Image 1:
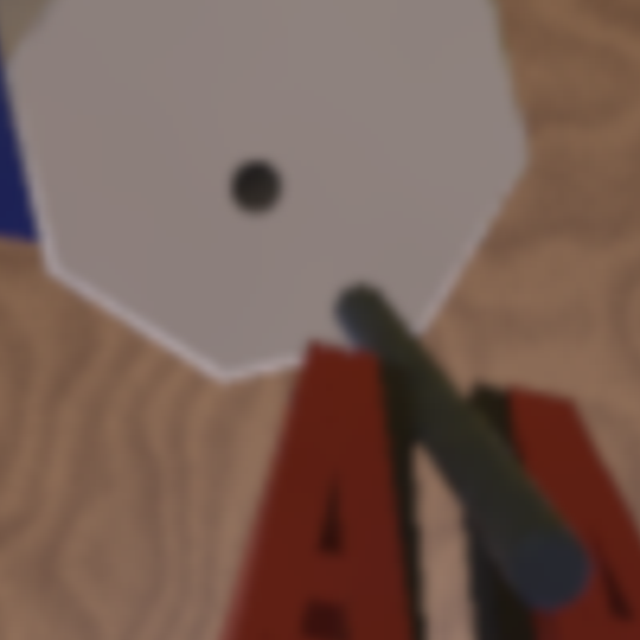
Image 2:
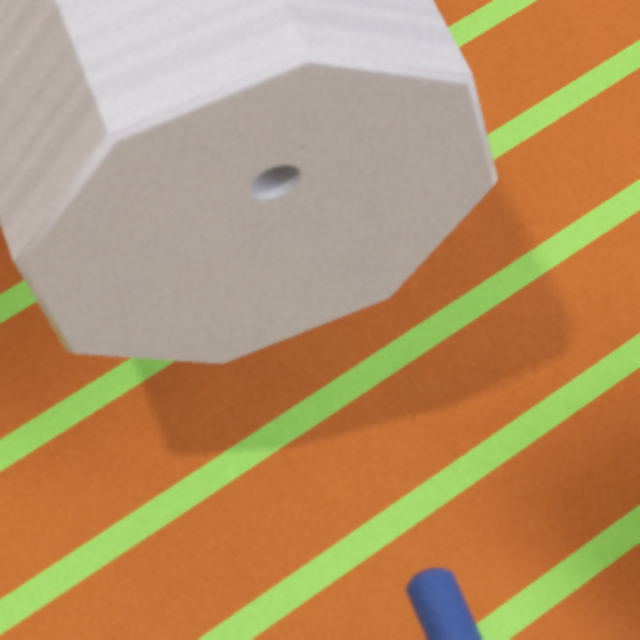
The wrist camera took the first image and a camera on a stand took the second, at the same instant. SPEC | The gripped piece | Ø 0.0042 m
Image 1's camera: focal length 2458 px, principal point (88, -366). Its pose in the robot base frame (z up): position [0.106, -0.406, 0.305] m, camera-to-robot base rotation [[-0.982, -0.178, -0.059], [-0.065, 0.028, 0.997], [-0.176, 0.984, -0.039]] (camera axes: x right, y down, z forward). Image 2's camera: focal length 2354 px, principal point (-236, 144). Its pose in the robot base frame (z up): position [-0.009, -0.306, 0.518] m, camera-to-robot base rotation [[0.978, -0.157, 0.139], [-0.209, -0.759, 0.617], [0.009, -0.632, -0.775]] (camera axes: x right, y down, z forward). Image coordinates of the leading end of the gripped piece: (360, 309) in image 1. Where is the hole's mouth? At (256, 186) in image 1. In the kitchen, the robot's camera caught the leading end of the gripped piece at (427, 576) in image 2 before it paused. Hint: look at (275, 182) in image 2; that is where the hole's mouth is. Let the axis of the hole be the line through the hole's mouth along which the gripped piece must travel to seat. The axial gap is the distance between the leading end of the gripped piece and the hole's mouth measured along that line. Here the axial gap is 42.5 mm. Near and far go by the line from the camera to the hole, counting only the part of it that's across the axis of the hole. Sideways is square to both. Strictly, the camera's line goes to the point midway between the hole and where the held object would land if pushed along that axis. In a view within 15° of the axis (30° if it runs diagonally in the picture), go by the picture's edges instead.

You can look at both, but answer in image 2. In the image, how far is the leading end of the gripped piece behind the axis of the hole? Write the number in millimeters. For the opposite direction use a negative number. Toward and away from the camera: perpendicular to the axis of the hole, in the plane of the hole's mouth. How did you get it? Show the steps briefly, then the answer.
Image 2: leading end at (427, 576), hole at (275, 182)
Image 1: leading end at (360, 309), hole at (256, 186)
Let g be the gap along the axis, d the offset away from image 2's camera, and s the offset to the right in image 2
s ≈ -1.8 mm
In image 2 it looks 34.9 mm out along the axis: 0.84 g + 0.55 d = 34.9
In image 1 it looks 11.6 mm out along the axis: 0.23 g - 0.91 d - 0.34 s = 11.6
Solving: g = 42.4 mm, d = -1.4 mm
=> -1.4
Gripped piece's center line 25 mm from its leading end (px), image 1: (426, 398)
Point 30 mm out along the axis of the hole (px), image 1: (306, 260)
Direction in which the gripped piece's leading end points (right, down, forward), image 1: [-0.06, 0.04, 1.00]
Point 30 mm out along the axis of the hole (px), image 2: (394, 448)
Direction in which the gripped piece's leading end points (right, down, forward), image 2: [-0.22, -0.77, 0.60]
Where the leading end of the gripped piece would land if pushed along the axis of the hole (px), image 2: (254, 183)
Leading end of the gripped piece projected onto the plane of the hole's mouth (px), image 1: (278, 195)
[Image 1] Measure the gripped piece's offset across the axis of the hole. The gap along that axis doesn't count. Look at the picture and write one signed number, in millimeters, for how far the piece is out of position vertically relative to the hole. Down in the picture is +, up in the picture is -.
+0.8 mm
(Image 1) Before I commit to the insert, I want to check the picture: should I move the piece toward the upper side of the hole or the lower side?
Move it toward the upper side in the picture.
